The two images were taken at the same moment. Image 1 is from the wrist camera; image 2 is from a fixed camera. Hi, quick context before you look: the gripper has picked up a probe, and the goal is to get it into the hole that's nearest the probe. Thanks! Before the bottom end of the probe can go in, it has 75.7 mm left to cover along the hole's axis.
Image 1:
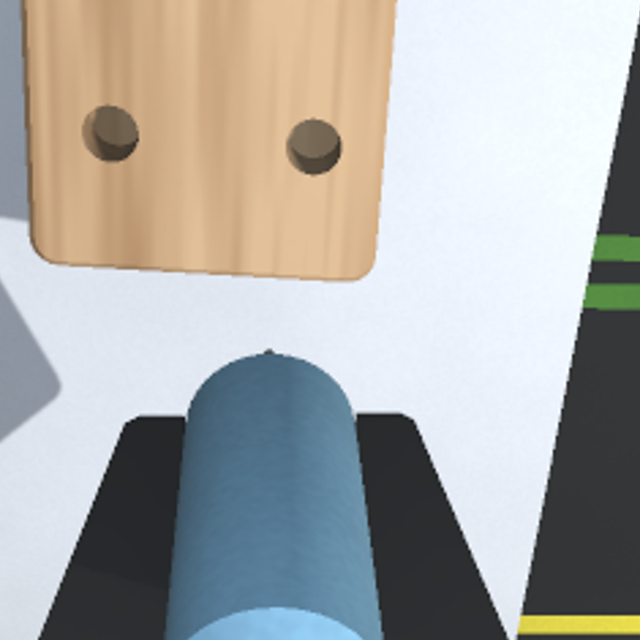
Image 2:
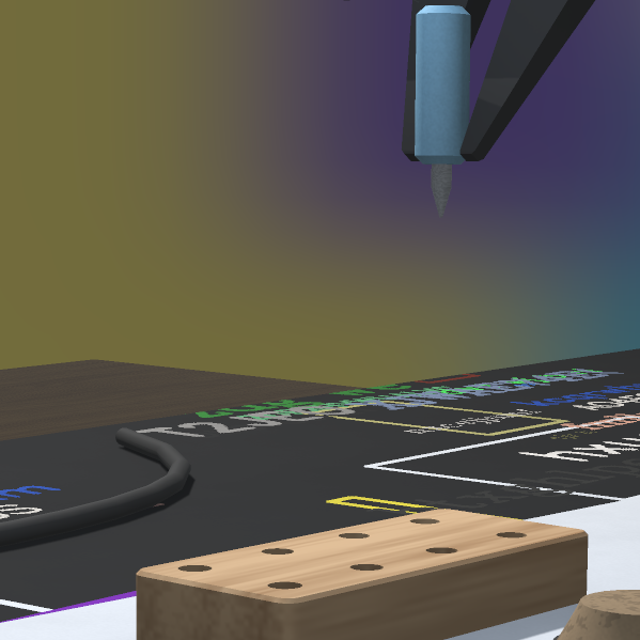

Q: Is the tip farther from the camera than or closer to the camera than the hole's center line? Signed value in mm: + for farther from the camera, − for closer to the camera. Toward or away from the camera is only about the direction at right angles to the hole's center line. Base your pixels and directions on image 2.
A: -3.7

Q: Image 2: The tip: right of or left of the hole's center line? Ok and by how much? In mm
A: Right, 2.7 mm

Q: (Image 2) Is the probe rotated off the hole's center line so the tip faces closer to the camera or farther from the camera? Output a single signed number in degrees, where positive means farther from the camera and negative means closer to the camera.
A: -2

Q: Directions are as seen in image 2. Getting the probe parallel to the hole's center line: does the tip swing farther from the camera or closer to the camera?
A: Farther

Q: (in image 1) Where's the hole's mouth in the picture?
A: (313, 147)

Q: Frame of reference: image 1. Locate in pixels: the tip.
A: (269, 353)

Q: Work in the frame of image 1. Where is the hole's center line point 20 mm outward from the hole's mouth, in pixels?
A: (314, 189)

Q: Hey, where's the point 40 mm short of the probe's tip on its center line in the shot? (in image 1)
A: (273, 616)

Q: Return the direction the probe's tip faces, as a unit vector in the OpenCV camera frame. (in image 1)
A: [-0.06, -0.51, 0.86]

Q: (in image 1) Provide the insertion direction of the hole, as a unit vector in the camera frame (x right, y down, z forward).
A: [-0.03, -0.48, 0.88]

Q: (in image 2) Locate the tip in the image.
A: (440, 217)

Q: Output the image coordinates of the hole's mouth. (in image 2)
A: (424, 521)

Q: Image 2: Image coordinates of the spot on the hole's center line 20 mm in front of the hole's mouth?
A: (426, 441)

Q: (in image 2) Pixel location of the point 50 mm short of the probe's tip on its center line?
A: (443, 9)

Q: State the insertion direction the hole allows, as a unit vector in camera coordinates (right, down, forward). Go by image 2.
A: [-0.02, 0.99, 0.13]

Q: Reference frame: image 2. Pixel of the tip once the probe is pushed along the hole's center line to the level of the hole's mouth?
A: (435, 524)

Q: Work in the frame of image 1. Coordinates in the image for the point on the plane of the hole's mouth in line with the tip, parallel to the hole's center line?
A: (281, 136)

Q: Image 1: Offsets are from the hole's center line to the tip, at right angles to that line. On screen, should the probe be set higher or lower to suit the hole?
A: lower

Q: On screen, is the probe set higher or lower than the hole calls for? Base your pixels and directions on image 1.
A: higher

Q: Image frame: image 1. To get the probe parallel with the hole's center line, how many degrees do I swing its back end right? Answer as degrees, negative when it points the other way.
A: -2
